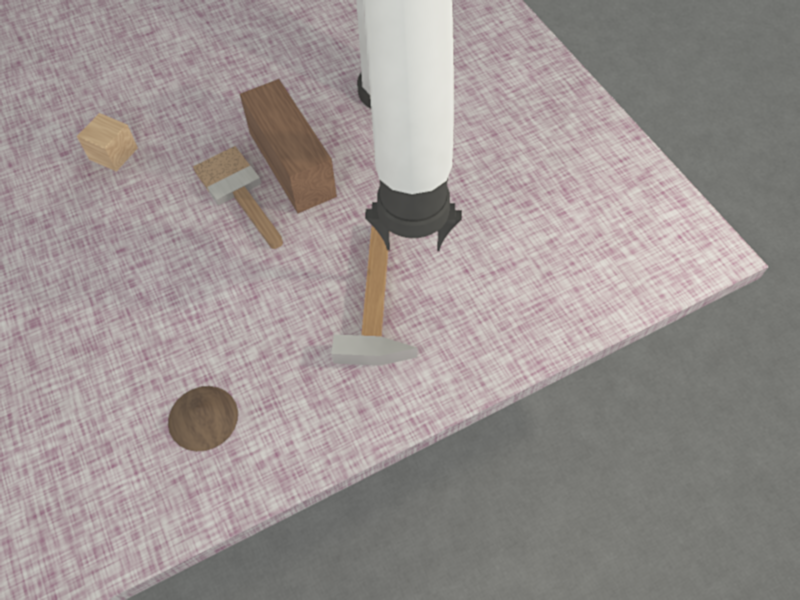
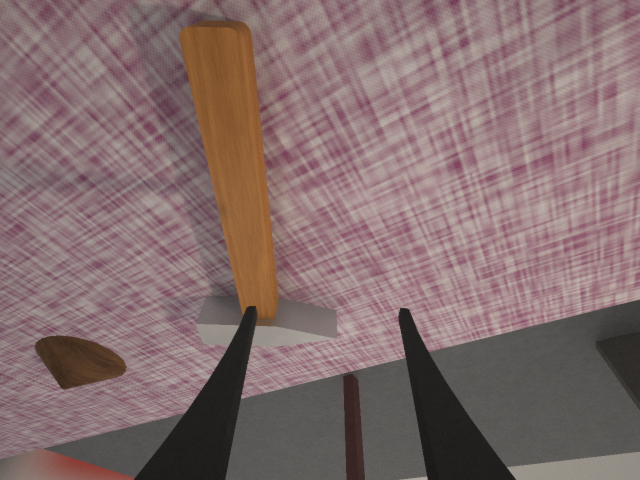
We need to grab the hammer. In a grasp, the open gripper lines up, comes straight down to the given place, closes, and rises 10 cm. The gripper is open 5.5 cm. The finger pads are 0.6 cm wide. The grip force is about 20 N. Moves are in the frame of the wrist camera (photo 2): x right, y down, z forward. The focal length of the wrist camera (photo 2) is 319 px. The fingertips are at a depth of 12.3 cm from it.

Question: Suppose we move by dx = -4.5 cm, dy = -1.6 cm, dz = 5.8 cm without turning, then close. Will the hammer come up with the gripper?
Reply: No.

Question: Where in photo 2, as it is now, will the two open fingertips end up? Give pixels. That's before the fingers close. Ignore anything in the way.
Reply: [197, 260] and [293, 261]

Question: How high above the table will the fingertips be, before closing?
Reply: 2.5 cm

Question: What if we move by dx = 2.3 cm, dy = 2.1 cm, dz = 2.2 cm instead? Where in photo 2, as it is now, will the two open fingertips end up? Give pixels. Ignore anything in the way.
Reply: [317, 345] and [438, 347]

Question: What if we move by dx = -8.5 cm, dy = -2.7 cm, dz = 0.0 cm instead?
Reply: [38, 240] and [178, 241]

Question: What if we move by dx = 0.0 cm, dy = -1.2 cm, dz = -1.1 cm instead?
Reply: [250, 283] and [407, 285]

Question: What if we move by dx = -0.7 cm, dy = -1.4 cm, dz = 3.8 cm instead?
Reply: [257, 266] and [365, 267]

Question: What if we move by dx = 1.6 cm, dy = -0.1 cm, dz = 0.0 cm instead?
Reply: [298, 308] and [441, 310]

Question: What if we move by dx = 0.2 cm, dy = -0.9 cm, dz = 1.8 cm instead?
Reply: [268, 280] and [393, 281]

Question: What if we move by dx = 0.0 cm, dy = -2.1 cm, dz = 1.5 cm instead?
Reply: [263, 253] and [390, 255]

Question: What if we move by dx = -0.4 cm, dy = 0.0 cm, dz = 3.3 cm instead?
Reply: [262, 295] and [374, 296]
